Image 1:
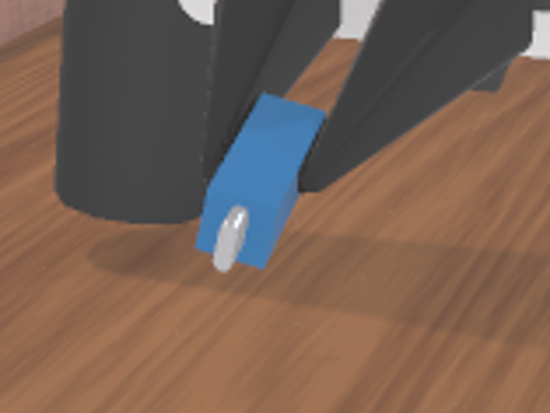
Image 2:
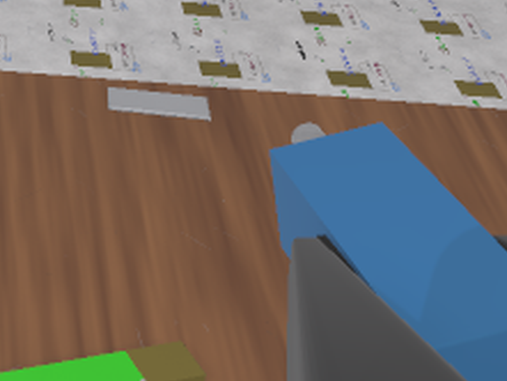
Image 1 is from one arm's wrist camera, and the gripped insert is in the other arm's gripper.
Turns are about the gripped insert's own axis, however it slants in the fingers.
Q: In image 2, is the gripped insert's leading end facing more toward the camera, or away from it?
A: away
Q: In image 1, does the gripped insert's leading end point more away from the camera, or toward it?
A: toward
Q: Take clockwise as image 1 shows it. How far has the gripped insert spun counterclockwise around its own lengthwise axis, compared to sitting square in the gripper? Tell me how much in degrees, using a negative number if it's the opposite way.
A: -13.0
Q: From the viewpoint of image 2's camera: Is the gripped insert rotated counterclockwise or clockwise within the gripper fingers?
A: counterclockwise
